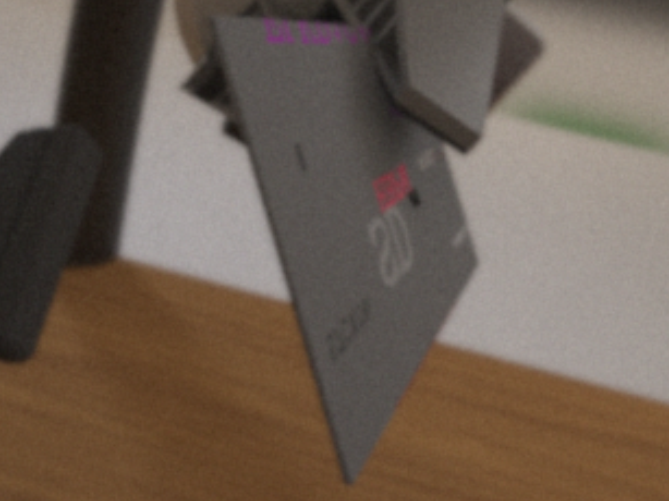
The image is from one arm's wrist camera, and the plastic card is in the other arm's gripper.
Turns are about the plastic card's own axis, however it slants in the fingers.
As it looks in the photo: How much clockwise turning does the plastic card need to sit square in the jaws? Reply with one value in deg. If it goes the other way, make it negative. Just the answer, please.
-30

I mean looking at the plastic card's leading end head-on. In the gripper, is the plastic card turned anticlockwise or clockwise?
clockwise

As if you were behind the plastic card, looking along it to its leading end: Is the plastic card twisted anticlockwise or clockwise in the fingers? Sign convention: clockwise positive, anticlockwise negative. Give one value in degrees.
-30
